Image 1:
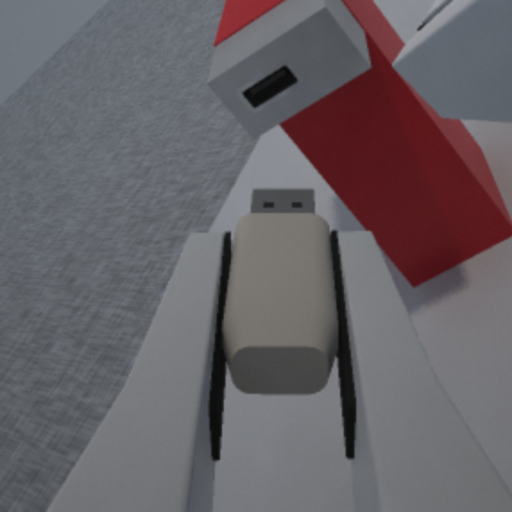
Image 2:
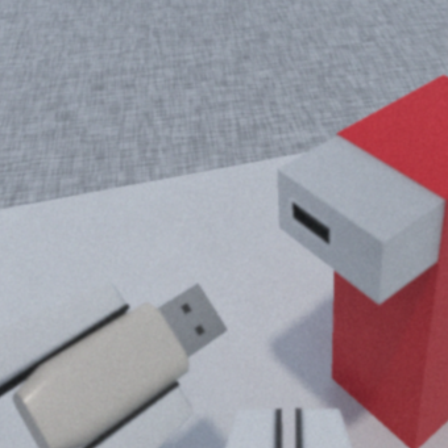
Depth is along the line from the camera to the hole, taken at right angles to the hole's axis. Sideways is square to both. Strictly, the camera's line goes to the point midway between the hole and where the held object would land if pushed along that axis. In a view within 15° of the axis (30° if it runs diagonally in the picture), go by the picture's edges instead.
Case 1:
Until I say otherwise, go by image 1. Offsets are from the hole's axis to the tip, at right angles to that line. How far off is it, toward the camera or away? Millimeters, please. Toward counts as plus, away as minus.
-8.9 mm
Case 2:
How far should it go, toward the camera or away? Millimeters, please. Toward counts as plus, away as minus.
+8.9 mm
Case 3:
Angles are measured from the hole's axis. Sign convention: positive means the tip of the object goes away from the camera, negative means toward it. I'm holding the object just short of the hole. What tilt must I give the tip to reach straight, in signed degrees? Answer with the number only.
-6
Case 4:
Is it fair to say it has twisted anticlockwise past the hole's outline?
No
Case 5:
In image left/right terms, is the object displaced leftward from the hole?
No
